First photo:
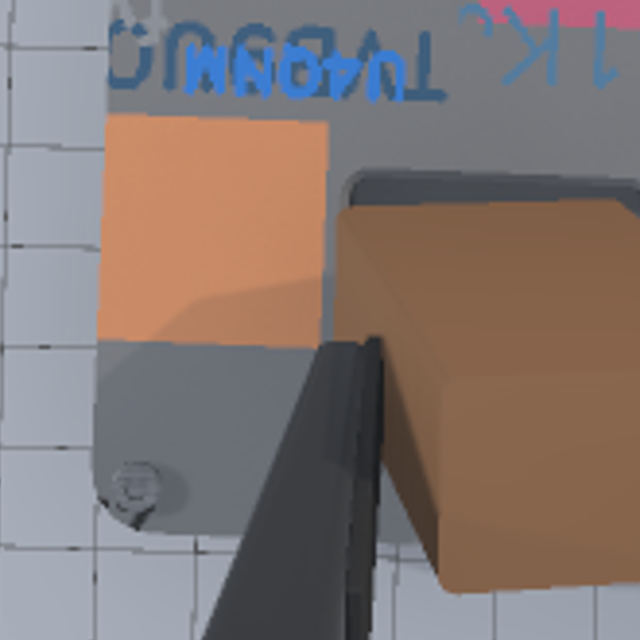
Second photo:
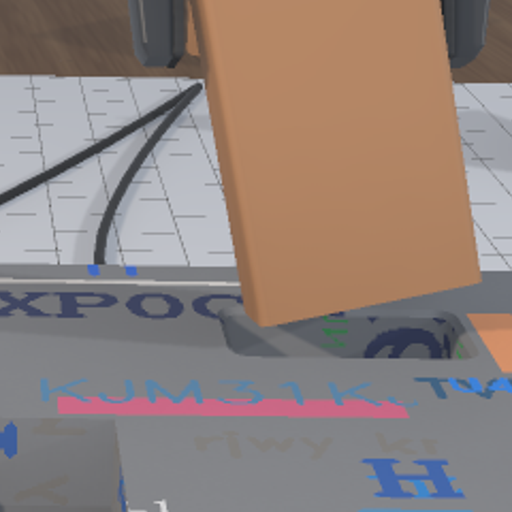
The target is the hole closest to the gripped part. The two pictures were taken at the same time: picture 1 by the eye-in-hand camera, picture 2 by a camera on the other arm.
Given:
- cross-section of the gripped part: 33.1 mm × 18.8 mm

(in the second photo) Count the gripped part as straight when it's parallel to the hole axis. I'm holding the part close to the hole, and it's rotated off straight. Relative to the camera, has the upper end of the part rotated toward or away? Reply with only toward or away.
away
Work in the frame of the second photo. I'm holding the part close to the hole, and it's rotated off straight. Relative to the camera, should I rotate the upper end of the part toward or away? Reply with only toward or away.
toward
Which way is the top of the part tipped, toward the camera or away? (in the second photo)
away
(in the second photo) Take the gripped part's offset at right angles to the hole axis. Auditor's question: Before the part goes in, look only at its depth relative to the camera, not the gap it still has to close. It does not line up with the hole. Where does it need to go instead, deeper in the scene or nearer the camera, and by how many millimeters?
Nearer the camera, 1.4 mm
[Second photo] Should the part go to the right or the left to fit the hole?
It should go to the left.
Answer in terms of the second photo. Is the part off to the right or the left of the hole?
It's off to the right.
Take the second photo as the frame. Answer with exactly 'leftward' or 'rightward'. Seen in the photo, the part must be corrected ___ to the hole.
leftward
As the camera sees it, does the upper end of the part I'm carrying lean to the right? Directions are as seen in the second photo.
No
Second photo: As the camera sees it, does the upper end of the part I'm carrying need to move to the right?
Yes
